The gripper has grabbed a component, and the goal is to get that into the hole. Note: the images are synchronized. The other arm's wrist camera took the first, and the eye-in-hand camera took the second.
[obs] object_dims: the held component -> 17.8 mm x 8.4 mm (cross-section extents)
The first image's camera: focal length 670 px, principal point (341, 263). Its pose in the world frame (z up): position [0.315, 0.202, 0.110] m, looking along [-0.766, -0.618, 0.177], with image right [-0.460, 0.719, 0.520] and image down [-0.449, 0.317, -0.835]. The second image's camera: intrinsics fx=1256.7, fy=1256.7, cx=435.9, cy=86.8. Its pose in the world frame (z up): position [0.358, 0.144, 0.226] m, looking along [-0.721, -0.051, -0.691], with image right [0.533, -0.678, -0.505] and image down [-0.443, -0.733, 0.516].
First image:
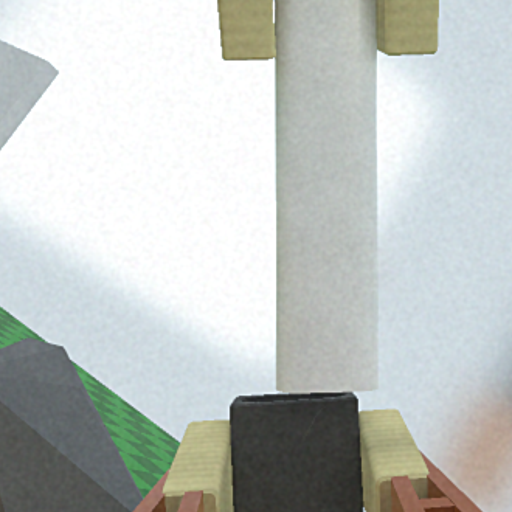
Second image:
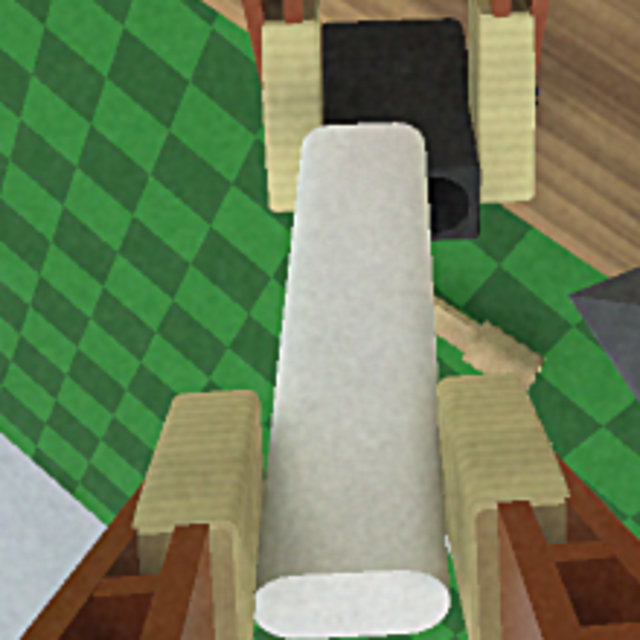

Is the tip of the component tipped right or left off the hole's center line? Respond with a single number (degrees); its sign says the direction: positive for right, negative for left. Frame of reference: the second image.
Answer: +2
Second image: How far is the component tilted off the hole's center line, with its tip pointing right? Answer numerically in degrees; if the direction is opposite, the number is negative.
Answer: +2
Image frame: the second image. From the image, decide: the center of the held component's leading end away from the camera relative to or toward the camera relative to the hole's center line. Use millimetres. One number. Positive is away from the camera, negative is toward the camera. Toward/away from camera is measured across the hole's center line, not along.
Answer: -13
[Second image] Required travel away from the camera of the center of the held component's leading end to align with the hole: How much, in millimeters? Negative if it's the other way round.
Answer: +13
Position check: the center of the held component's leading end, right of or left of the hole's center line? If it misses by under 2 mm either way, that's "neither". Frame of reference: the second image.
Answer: left
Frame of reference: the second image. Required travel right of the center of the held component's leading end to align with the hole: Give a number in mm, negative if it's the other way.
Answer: +5
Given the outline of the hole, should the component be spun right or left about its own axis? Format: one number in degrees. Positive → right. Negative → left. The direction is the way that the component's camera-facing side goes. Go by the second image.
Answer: +2
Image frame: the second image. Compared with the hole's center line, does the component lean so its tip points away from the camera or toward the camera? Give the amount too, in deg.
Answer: away, 3 deg
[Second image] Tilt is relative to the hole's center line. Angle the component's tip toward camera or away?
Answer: toward
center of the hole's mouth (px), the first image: (293, 396)
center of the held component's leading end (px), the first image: (327, 388)
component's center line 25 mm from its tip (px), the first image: (326, 243)
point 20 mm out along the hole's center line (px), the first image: (289, 291)
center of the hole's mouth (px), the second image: (403, 208)
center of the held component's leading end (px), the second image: (363, 149)
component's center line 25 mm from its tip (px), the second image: (360, 253)
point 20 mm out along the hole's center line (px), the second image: (412, 296)
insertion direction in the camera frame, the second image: [-0.08, -0.53, 0.84]
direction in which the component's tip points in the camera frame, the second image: [-0.04, -0.48, 0.88]
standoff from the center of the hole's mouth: 3 mm
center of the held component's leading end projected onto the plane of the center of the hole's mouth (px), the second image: (362, 139)
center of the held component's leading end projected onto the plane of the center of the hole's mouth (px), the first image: (328, 403)
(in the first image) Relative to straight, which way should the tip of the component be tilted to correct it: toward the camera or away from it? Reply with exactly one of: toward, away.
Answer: toward
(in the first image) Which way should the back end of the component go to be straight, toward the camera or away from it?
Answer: Away from the camera, by 3°.
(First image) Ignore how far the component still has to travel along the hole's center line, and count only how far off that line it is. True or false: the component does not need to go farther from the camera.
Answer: False
